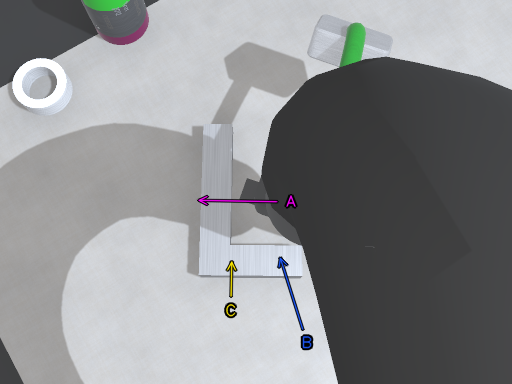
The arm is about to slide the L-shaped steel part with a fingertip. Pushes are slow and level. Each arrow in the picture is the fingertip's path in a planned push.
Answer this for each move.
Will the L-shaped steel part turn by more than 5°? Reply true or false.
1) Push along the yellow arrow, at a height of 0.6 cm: false
